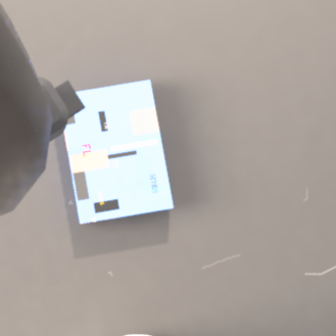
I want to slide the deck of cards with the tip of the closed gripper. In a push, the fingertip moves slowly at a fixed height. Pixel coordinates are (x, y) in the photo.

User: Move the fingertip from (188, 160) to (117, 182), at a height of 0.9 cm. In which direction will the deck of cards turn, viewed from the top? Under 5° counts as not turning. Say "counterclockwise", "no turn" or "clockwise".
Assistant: clockwise
